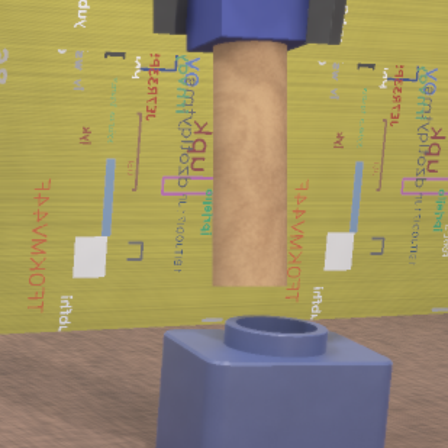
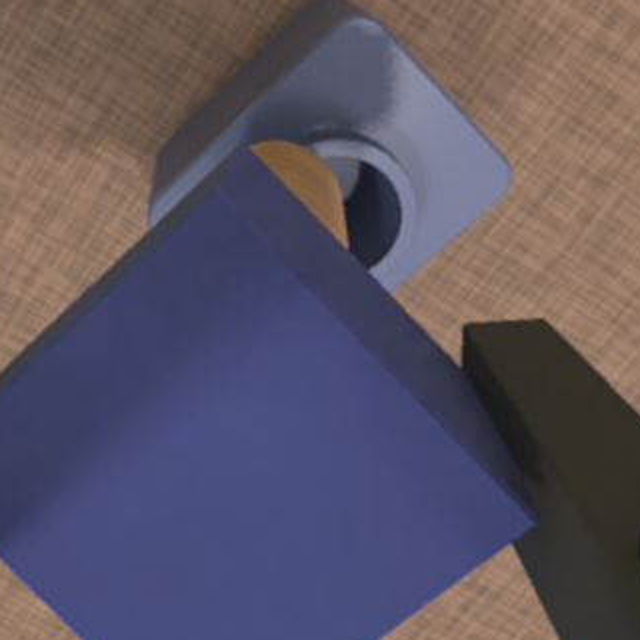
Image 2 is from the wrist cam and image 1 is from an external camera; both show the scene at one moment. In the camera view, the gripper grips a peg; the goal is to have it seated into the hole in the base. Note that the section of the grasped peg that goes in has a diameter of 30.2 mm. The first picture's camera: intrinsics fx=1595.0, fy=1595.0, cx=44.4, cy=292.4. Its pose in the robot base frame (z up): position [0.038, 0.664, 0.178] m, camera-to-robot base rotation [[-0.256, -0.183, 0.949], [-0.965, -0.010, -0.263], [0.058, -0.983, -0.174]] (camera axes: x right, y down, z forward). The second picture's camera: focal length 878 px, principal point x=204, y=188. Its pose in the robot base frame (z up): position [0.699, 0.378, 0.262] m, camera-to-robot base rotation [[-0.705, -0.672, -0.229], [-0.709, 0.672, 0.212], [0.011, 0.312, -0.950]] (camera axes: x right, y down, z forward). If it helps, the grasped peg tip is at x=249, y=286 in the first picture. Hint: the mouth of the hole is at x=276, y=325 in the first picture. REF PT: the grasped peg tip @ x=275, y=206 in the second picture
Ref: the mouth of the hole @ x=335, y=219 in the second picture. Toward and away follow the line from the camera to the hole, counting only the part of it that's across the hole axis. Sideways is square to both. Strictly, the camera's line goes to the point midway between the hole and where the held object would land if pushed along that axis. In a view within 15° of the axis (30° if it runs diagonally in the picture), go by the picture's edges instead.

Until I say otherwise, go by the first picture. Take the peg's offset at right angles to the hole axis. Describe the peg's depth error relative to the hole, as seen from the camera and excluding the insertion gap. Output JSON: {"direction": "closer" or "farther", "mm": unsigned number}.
{"direction": "farther", "mm": 13.4}
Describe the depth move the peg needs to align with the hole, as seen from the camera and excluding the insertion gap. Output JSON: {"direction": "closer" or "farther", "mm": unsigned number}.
{"direction": "closer", "mm": 13.4}
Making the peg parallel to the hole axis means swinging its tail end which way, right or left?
Right
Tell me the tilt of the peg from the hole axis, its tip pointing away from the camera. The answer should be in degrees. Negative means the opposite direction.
-9.6
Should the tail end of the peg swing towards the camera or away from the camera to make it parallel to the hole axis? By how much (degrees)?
Towards, 9.6°
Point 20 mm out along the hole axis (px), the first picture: x=280, y=276
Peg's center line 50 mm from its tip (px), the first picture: x=249, y=164
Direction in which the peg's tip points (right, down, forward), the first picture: [0.00, 1.00, 0.00]
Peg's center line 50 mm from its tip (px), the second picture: x=262, y=265
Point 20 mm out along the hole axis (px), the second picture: x=349, y=250
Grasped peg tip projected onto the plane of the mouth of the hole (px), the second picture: x=271, y=188
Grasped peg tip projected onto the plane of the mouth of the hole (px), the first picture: x=247, y=316
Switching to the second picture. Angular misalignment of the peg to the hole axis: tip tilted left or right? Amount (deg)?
Right, 4.8°
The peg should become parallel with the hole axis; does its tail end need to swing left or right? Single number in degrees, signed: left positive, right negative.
-4.8
